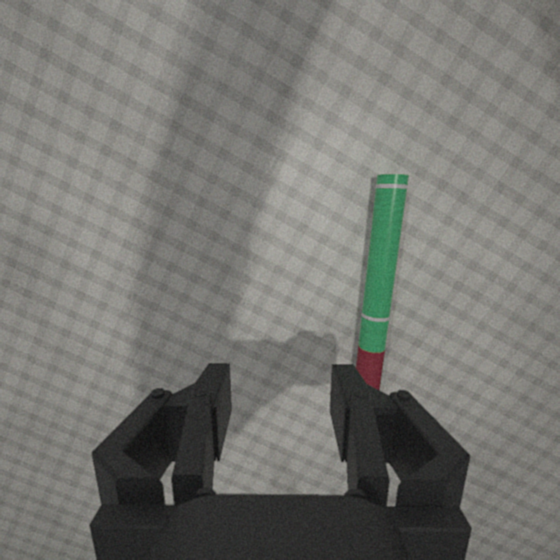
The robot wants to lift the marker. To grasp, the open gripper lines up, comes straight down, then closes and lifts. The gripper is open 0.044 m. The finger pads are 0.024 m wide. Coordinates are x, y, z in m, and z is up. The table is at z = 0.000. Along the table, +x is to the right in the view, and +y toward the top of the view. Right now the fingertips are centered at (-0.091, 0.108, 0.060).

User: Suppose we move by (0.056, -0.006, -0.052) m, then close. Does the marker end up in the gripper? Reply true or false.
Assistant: true

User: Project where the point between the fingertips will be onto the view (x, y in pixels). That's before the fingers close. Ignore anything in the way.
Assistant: (372, 345)

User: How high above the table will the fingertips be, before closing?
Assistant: 0.009 m

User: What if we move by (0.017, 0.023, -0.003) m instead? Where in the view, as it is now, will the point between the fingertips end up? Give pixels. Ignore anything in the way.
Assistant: (319, 337)

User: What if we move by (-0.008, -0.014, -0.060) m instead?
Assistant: (268, 350)

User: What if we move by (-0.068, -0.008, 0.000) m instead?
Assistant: (130, 401)

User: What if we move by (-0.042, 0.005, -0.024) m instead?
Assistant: (199, 350)
